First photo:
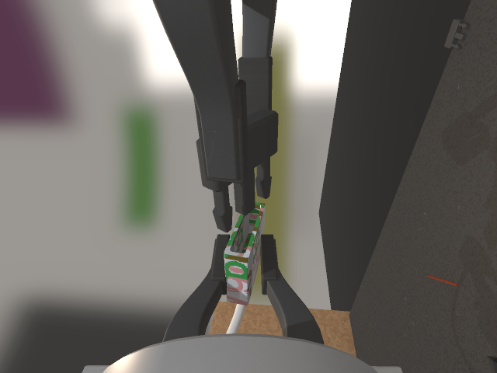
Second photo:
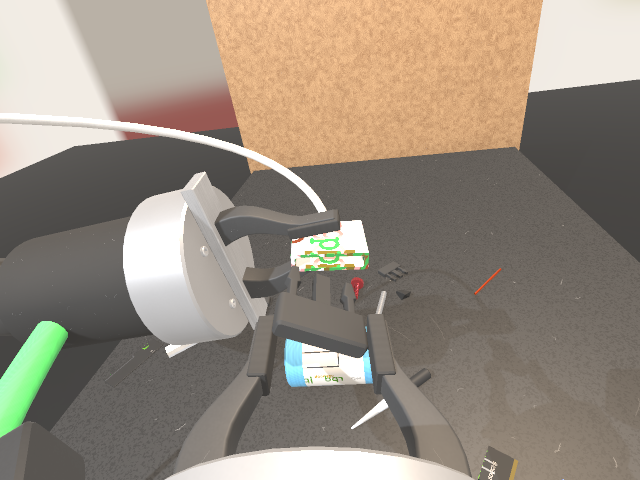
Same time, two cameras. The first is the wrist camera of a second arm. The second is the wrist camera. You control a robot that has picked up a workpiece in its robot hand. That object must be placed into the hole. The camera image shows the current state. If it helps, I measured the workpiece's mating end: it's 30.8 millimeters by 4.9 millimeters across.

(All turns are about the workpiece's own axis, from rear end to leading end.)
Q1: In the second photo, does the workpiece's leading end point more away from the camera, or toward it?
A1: Away
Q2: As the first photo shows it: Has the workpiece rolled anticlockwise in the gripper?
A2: No
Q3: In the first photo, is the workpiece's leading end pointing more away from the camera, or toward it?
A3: Away
